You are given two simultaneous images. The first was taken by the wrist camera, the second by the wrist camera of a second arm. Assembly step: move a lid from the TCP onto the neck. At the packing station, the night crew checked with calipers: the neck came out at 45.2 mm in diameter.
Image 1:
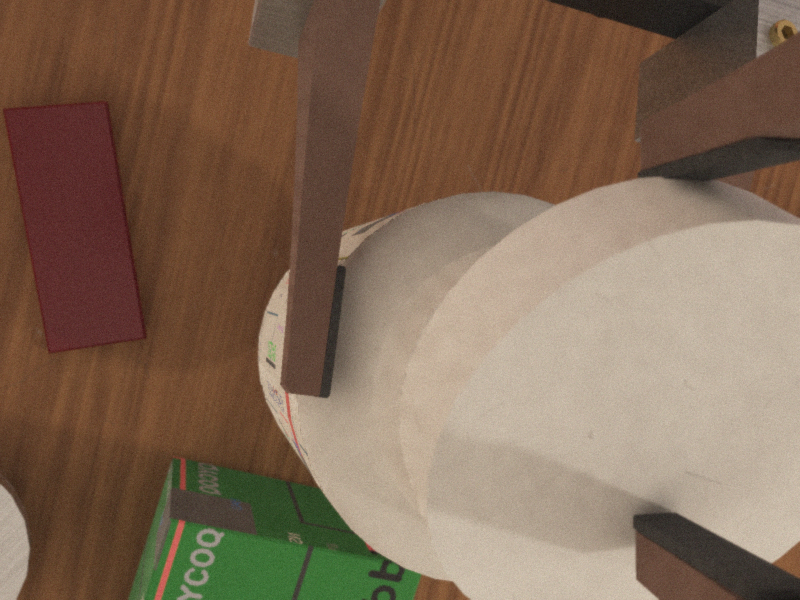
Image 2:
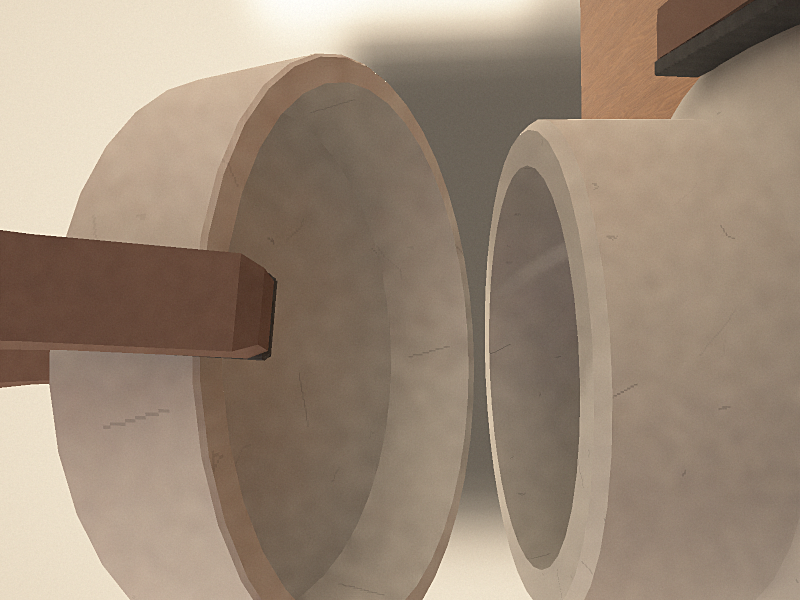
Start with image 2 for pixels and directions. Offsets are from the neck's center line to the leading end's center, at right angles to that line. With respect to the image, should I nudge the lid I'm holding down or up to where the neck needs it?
down

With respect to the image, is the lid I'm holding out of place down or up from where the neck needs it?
up

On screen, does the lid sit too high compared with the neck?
Yes

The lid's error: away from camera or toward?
Toward the camera.

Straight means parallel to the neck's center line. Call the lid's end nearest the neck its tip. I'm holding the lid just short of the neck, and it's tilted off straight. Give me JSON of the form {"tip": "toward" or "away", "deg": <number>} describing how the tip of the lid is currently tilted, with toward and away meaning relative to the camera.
{"tip": "toward", "deg": 26.9}

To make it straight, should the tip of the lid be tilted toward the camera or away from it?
The tip should be tilted 26.9° away from the camera.

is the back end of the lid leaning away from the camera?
yes
